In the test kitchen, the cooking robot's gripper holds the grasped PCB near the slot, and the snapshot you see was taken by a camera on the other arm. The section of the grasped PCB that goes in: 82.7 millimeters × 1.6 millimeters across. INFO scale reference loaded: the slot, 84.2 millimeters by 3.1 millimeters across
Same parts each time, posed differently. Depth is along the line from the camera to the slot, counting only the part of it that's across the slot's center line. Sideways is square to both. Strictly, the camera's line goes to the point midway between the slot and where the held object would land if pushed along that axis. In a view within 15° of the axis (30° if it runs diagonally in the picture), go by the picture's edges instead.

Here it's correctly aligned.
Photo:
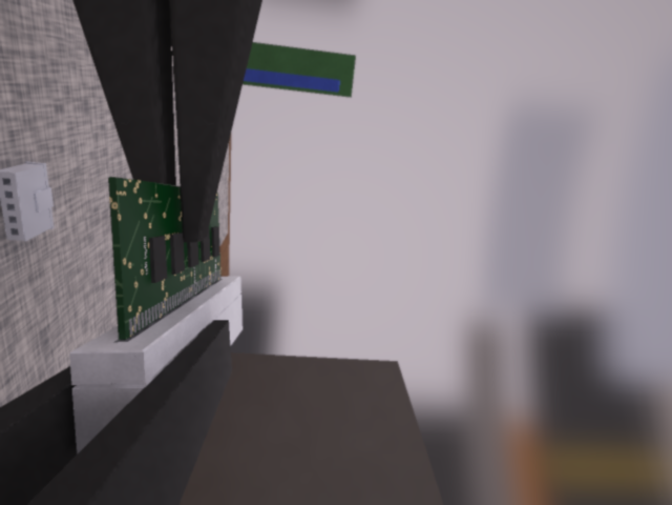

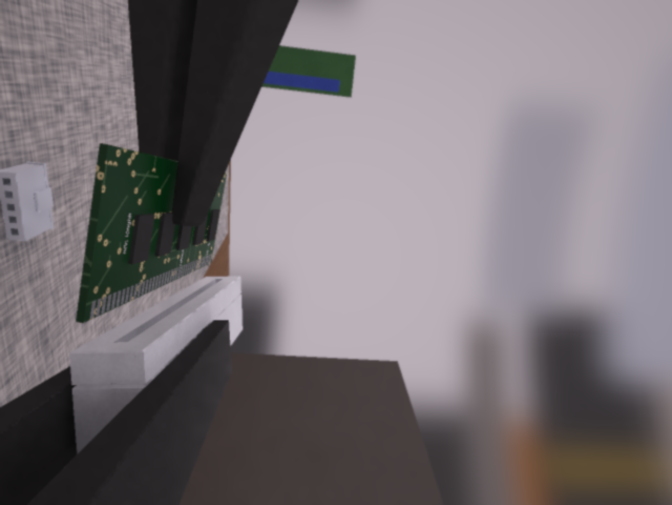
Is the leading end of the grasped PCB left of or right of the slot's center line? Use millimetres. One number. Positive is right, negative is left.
-5

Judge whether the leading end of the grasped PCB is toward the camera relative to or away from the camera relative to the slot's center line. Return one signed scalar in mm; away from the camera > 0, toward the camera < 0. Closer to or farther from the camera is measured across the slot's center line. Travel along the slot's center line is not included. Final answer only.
-7

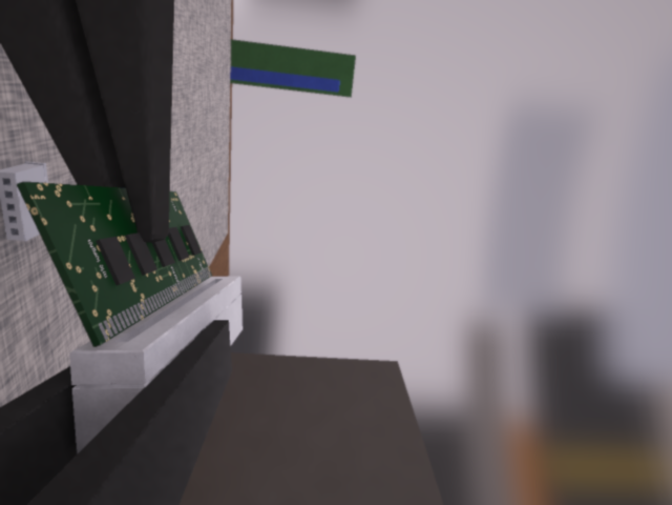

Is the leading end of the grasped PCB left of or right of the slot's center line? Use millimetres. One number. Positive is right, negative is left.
-4

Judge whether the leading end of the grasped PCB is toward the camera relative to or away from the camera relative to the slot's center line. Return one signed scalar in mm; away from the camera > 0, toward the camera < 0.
-6

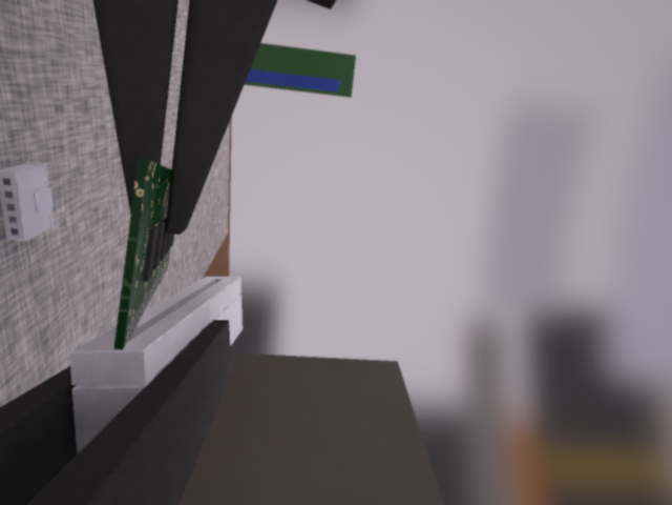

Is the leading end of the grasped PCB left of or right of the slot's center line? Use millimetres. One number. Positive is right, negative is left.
-10

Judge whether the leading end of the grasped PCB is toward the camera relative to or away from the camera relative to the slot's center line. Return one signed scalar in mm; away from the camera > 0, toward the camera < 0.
-14
